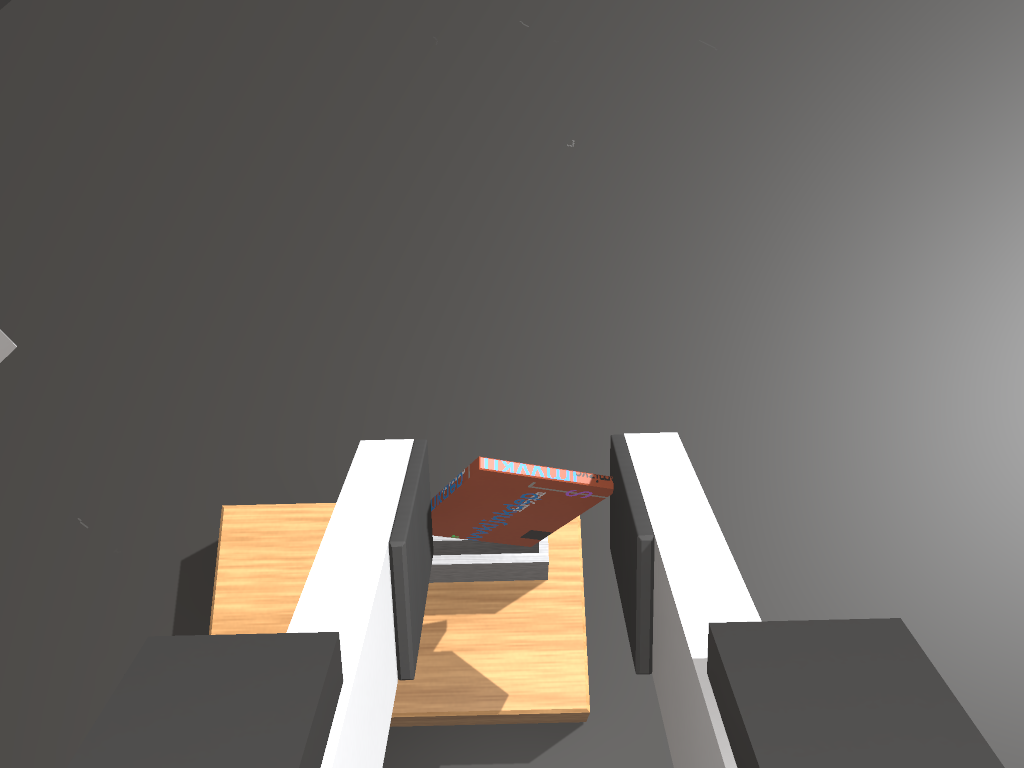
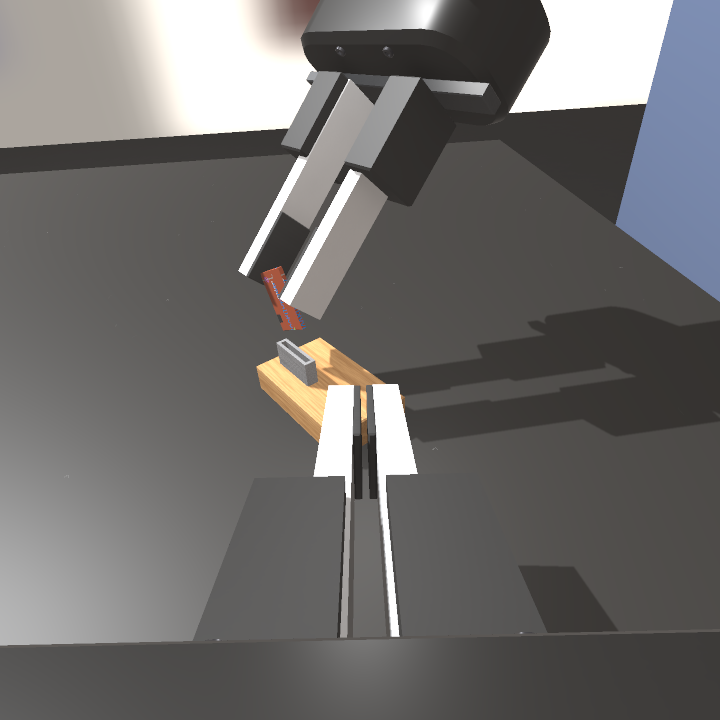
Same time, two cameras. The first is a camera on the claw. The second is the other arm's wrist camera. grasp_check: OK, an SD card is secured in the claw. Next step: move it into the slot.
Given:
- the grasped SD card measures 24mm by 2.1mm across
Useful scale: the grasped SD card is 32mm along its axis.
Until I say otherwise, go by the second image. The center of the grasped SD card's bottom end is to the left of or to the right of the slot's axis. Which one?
right

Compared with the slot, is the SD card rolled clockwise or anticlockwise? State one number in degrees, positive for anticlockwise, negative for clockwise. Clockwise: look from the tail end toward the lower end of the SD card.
0

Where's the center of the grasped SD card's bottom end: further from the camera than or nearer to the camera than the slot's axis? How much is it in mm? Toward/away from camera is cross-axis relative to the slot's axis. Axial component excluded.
further, 1 mm

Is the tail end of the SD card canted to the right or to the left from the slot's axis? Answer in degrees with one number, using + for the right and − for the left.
-13

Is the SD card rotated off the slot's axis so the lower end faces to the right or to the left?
right

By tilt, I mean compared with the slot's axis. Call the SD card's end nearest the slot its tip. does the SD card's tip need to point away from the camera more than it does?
yes
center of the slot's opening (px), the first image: (474, 547)
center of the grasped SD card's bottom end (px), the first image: (470, 534)
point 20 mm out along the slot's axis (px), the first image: (468, 515)
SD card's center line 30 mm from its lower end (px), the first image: (545, 477)
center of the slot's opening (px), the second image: (295, 351)
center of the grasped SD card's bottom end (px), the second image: (294, 329)
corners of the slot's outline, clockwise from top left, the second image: (280, 342), (285, 340), (310, 360), (305, 362)
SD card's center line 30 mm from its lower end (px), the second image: (271, 273)
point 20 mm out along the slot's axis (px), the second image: (289, 318)
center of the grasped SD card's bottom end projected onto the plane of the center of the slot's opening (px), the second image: (297, 350)
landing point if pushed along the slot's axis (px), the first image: (473, 554)
